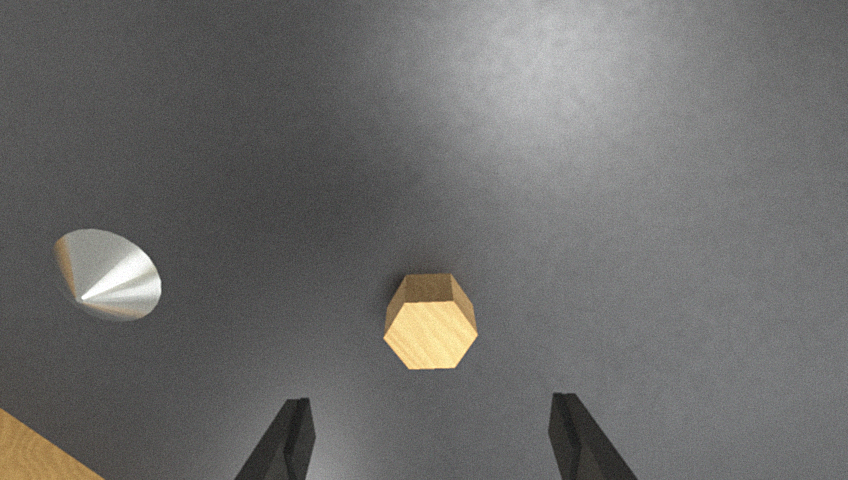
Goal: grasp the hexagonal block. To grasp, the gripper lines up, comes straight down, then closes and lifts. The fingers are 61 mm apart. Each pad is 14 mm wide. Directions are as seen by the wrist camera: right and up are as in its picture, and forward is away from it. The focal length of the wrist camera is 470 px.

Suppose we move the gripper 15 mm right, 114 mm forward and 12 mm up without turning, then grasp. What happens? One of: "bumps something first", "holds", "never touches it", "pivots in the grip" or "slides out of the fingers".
bumps something first
